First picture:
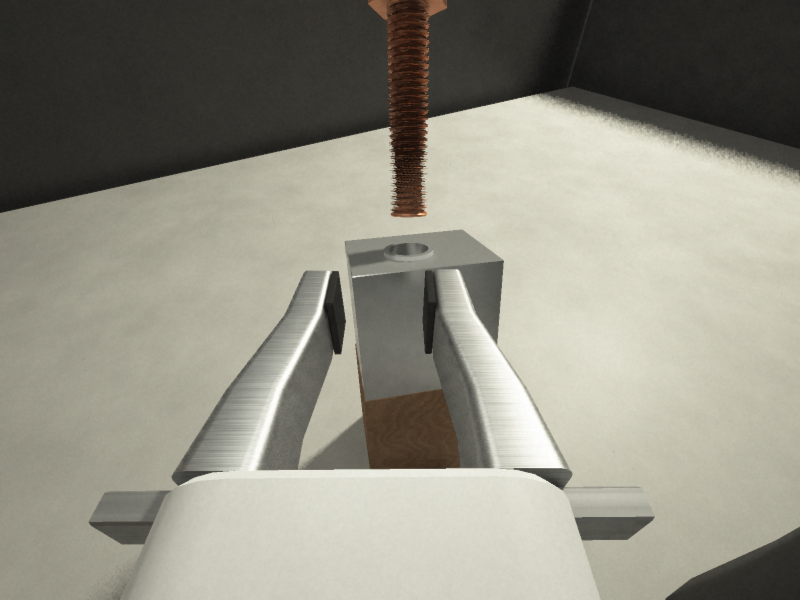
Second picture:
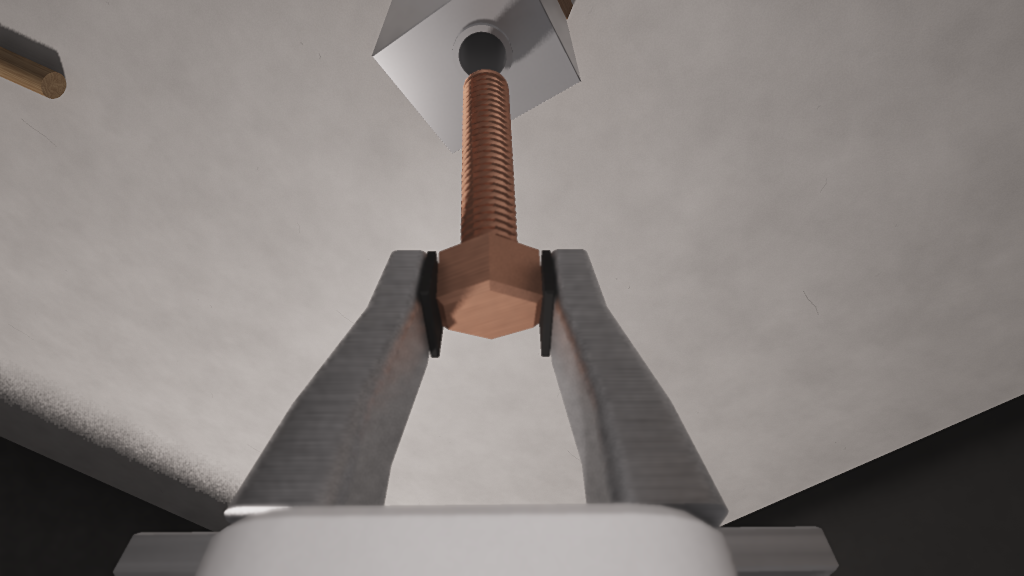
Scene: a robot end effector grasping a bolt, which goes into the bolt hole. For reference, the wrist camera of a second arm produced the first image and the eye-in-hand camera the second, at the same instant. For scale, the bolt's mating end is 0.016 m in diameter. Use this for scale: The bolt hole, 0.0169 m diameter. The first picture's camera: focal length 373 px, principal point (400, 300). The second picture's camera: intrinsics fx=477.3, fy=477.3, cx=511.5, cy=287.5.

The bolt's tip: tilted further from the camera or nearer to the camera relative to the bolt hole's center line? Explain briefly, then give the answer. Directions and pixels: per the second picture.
If it were straight, the bolt would be seen about 27° from end-on
It's seen about 36° from end-on
Its tail end leans 36 - 27 = 9° further from the camera, so its tip points nearer to the camera
Final answer: Nearer

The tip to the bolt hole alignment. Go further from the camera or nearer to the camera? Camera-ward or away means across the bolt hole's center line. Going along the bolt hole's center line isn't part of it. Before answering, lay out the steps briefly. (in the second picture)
The second picture: tip at (486, 89), bolt hole at (482, 56)
The first picture: tip at (408, 215), bolt hole at (408, 248)
Let g be the gap along the axis, d the offset away from the second picture's camera, and s the offset to the right in the second picture
s ≈ 1.6 mm
In the second picture it looks 9.8 mm out along the axis: 0.41 g + 0.91 d - 0.01 s = 9.8
In the first picture it looks 13.7 mm out along the axis: 0.95 g + 0.28 d + 0.12 s = 13.7
Solving: g = 12.7 mm, d = 5.1 mm
Final answer: Nearer

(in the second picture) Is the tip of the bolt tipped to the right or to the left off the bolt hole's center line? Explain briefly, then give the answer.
Tip at (486, 89)
50 mm back along its center line: (488, 198)
If it were straight, that would be at (484, 179)
The difference has a component of 4.8 px to the right
At about 3.55 px/mm, that's 4.8 / 3.55 = 1.4 mm
Its tail end leans asin(1.4 / 50) = 2° that way, so its tip points to the left
Final answer: Left
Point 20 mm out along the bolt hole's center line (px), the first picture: (406, 200)
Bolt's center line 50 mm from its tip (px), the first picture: (408, 81)
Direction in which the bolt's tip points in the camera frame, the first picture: [0.01, 0.95, 0.30]
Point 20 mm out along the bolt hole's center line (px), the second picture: (481, 84)
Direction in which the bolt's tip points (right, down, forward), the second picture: [-0.04, -0.85, 0.53]
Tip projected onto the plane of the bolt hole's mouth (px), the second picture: (486, 71)
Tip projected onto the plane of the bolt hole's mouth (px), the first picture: (409, 244)
